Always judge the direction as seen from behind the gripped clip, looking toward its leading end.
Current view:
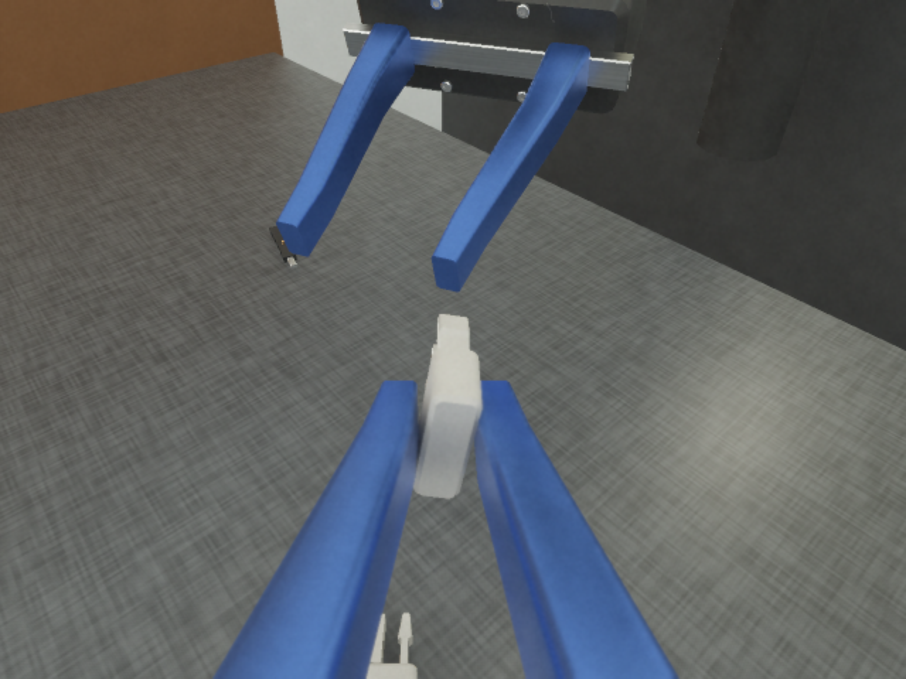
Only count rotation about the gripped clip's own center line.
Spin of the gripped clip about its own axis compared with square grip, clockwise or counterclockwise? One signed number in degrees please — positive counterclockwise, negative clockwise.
-10
